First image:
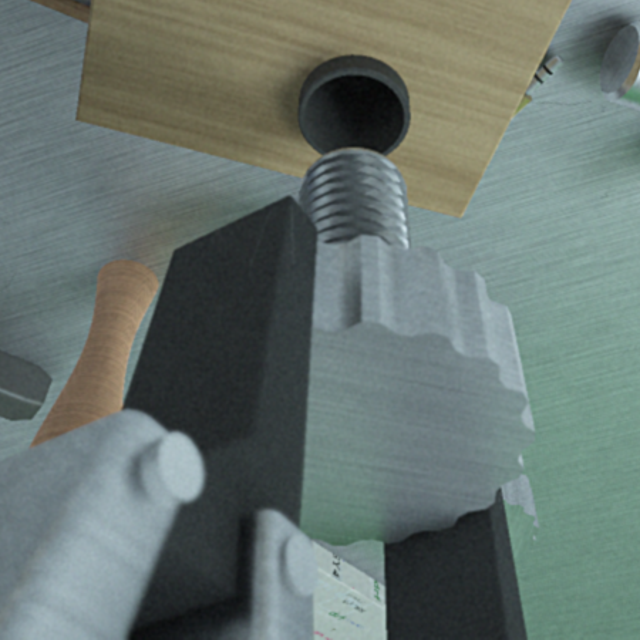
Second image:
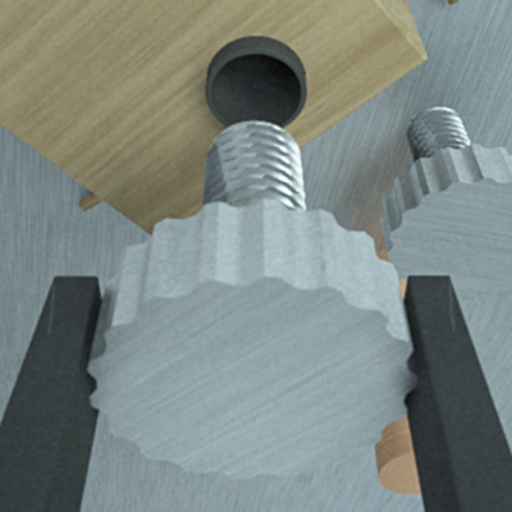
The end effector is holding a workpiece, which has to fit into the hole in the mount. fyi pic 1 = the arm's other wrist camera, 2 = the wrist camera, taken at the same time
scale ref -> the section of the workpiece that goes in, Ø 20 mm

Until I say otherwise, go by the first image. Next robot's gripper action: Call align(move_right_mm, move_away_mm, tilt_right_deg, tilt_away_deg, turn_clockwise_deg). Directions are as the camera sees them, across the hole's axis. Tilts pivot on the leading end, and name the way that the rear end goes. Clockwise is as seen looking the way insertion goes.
align(0.2, 0.4, 0, 0, 0)
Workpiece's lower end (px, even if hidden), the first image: [353, 189]
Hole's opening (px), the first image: [354, 119]
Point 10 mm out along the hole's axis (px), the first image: [354, 145]
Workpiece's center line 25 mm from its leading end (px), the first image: [353, 282]
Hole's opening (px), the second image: [256, 93]
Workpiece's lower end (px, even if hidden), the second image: [254, 158]
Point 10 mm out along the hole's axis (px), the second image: [256, 117]
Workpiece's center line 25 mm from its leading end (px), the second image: [254, 241]
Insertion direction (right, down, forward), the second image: [-0.04, -0.62, 0.78]
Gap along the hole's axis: 25.0 mm
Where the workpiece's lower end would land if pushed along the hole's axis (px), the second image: [254, 93]
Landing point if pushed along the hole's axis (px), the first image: [353, 117]
